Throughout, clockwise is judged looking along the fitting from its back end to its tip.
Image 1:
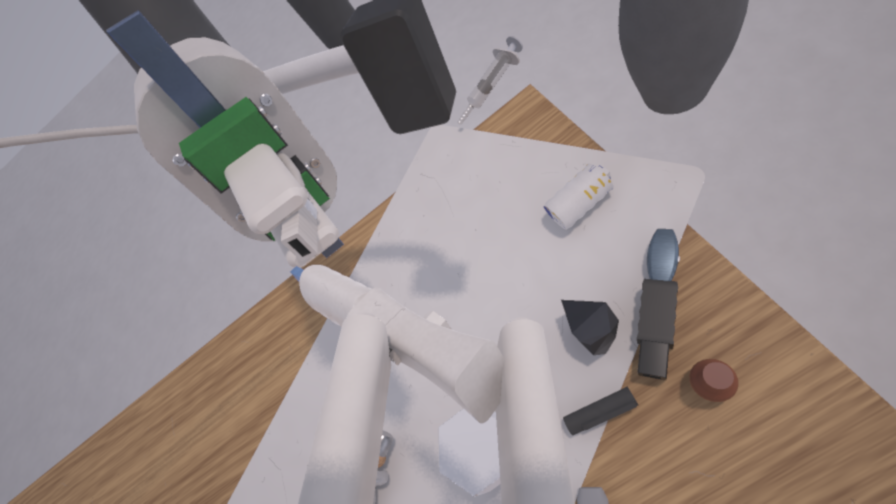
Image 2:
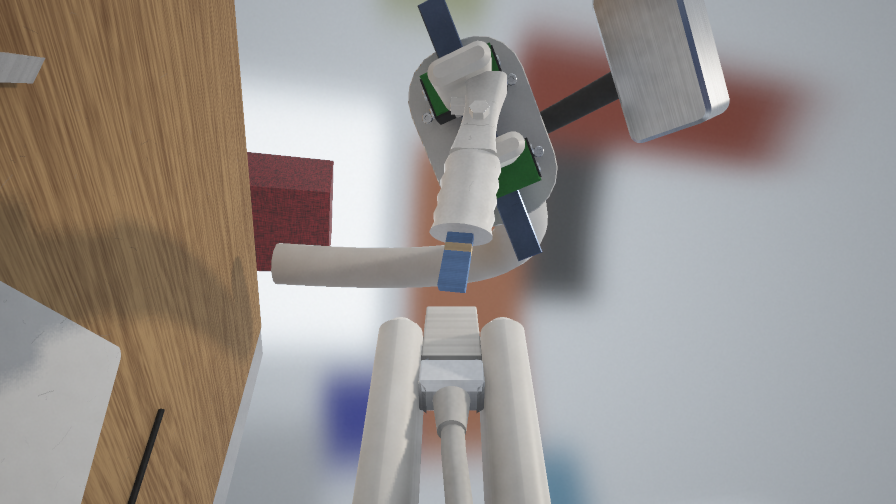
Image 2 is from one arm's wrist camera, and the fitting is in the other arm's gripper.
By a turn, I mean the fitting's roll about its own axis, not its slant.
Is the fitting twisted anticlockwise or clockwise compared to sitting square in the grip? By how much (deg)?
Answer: 36° anticlockwise
